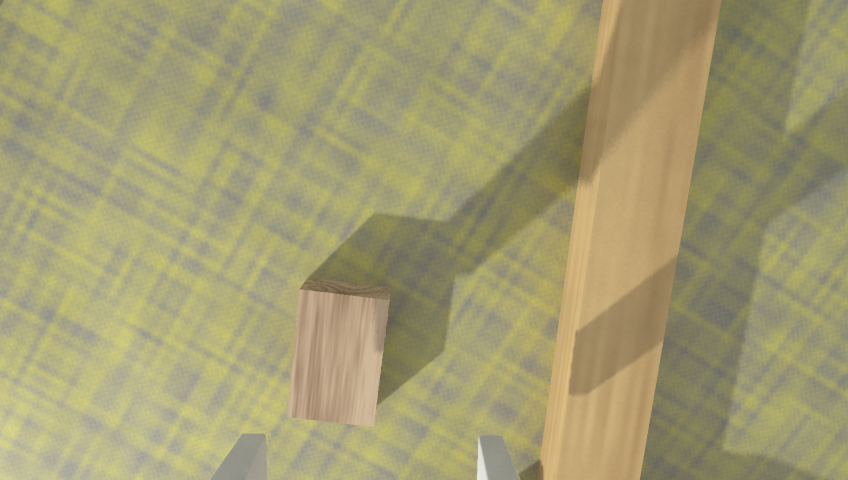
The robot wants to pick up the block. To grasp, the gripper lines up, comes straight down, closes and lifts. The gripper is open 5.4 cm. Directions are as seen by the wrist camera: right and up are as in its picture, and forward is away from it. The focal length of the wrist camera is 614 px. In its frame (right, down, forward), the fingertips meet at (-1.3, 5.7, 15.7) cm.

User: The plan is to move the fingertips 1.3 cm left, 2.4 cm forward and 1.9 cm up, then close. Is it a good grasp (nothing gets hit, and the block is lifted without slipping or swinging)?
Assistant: Yes
